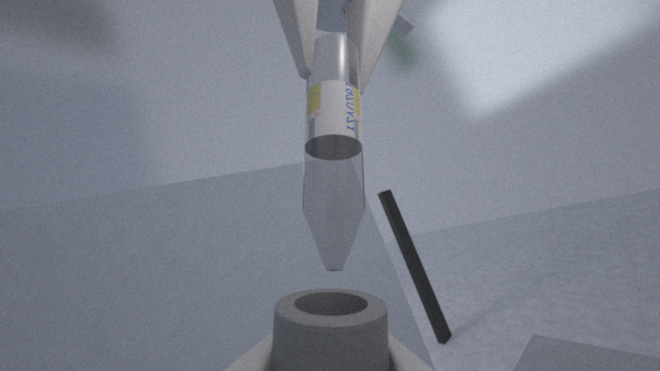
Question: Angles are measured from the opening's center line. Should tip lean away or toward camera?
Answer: away
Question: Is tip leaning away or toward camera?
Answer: toward
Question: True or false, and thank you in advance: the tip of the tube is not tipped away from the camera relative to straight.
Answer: True
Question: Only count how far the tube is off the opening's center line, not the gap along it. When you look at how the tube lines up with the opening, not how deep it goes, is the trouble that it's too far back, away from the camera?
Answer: Yes
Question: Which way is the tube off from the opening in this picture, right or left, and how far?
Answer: Right, 1.1 mm
